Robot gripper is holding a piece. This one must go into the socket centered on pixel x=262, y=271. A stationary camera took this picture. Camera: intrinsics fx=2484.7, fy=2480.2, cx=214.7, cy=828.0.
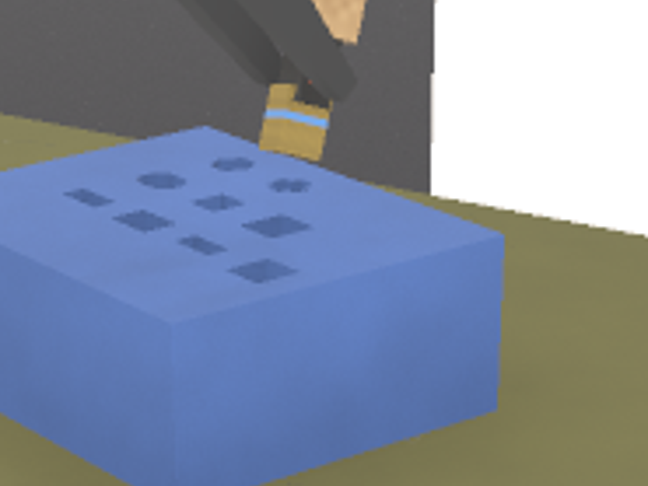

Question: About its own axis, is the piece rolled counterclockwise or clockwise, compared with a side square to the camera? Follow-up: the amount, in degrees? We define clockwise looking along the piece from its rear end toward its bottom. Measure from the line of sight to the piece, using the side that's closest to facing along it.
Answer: Hard to tell from this view: probably between 5° counterclockwise and 39° counterclockwise. I'd look again from closer, or from another side.
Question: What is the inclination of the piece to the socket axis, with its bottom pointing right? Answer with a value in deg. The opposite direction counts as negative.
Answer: -12
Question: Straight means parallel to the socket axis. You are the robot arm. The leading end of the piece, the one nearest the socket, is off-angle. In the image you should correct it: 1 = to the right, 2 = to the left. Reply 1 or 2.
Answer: 1
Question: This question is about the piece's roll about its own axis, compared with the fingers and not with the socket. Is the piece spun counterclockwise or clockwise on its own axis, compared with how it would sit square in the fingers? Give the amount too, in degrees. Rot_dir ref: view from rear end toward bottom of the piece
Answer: Can't tell exactly from this view: somewhere between 37° clockwise and 2° clockwise. A closer look or another angle would help.
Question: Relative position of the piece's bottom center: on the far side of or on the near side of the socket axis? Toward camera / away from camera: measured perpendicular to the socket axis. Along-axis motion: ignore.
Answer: Far side
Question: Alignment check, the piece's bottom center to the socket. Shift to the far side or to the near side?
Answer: Near side
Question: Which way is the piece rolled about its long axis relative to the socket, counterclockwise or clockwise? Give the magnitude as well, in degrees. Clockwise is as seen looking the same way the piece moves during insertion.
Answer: Unclear from this view: probably between 45° clockwise and 10° clockwise. A closer look or another angle would help.
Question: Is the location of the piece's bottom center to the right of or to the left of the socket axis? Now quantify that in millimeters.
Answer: Right, 5 mm
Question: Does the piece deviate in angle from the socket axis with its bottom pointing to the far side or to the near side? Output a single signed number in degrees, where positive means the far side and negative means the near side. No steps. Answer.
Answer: -20
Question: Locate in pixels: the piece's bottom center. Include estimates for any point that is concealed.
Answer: x=288, y=154
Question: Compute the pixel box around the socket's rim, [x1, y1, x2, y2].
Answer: [224, 258, 301, 283]
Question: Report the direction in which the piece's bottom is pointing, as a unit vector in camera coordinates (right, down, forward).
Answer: [-0.20, 0.96, 0.21]
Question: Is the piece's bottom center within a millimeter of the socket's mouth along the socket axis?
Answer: No
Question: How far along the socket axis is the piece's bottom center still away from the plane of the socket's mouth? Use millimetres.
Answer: 20 mm
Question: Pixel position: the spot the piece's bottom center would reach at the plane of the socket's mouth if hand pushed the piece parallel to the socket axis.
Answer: x=289, y=252
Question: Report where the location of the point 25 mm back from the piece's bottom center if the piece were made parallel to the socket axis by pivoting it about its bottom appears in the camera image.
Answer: x=288, y=25
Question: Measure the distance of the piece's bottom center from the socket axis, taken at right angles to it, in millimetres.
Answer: 13 mm
